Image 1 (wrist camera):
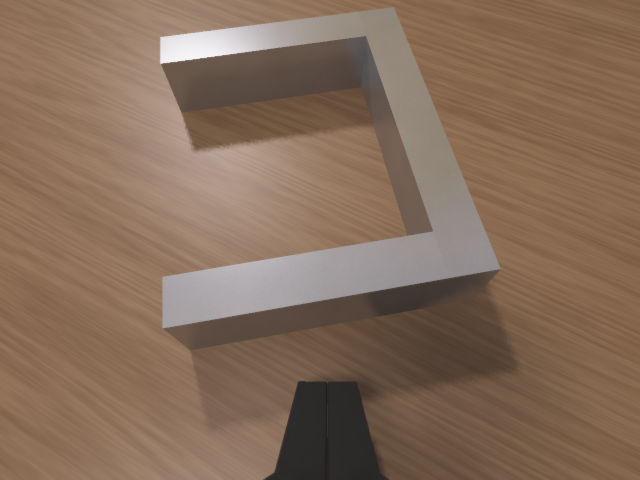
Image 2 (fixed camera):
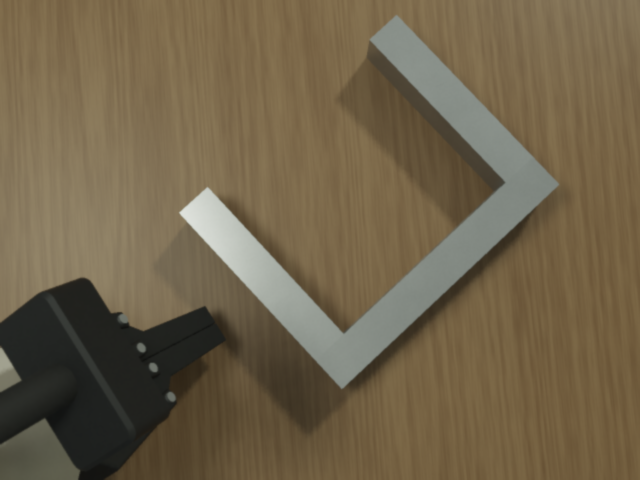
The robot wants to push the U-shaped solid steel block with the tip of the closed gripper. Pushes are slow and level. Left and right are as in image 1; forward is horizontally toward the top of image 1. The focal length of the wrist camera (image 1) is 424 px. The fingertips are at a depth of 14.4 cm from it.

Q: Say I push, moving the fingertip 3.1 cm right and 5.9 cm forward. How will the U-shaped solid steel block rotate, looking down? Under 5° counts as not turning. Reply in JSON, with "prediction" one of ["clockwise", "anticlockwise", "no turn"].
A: {"prediction": "anticlockwise"}
